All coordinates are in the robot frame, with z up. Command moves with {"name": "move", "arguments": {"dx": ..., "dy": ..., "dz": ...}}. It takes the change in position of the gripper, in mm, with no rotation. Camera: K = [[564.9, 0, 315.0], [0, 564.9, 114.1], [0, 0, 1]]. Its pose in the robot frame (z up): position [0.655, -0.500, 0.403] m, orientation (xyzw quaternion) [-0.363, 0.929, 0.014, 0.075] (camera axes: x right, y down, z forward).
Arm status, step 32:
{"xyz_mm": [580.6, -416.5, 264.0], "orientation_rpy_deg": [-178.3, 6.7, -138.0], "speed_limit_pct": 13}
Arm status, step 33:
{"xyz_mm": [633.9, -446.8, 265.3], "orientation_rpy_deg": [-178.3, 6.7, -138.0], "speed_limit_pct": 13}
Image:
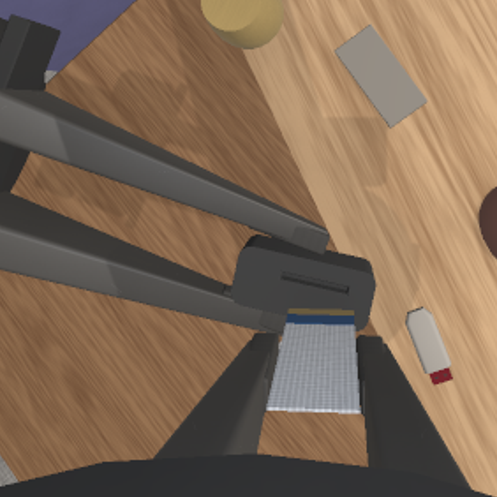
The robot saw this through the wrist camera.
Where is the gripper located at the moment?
[633.9, -446.8, 265.3]

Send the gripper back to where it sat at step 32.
{"name": "move", "arguments": {"dx": -53.3, "dy": 30.3, "dz": -1.3}}

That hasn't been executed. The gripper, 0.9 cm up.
{"name": "move", "arguments": {"dx": 0.0, "dy": 0.0, "dz": 9.0}}
